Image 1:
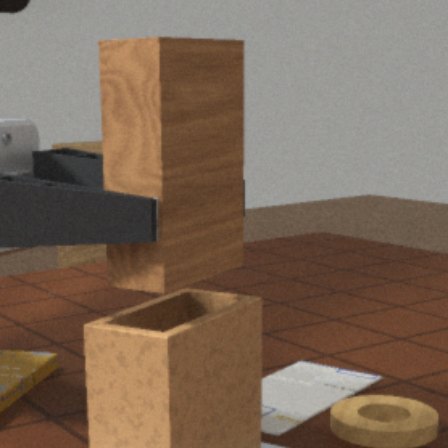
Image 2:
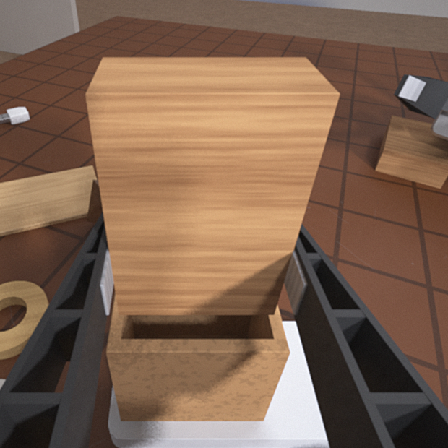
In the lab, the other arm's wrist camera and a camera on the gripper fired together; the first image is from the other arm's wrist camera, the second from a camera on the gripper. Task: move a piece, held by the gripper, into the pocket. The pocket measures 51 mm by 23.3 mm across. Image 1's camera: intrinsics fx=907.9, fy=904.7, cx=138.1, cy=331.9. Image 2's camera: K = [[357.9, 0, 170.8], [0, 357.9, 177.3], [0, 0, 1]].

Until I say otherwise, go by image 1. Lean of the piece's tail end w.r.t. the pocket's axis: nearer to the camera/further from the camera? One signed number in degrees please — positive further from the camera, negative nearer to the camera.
0
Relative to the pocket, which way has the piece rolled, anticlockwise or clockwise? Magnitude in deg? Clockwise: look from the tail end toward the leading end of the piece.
0°
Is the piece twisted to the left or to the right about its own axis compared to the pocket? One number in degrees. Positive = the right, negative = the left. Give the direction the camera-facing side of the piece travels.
0
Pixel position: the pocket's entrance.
(176, 310)
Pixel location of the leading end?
(178, 275)
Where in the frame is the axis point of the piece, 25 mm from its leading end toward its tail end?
(177, 199)
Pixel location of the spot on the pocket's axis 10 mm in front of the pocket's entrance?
(176, 280)
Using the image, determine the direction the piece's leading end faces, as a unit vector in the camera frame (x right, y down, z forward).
[0.03, 0.96, 0.27]
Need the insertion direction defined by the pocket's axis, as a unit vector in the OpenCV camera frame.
[0.03, 0.96, 0.27]
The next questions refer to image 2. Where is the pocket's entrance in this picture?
(195, 307)
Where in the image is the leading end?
(194, 286)
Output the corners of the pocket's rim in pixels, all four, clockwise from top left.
(127, 280), (260, 280), (274, 339), (120, 339)
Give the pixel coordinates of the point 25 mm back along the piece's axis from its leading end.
(198, 234)
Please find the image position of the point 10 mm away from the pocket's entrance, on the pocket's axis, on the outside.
(196, 290)
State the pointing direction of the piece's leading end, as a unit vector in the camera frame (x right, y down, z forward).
[0.00, 0.80, 0.59]
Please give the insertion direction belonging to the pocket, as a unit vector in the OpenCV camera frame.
[0.00, 0.80, 0.60]
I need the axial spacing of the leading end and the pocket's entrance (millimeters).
12
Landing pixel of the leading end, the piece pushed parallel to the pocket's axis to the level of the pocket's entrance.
(193, 306)
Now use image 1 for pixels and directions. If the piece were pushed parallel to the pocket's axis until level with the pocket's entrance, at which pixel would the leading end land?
(179, 309)
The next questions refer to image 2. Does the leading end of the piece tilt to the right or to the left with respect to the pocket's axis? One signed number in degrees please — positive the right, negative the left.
0
